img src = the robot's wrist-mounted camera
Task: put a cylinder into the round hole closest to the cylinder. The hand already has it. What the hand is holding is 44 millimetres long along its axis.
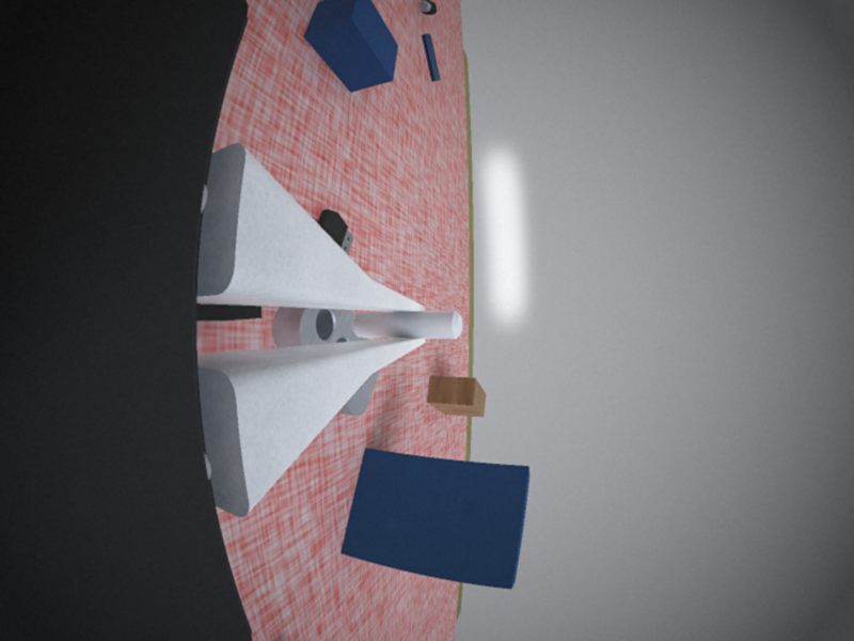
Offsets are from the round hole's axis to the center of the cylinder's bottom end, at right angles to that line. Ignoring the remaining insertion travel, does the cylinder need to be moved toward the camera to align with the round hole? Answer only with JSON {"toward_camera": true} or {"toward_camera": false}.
{"toward_camera": true}
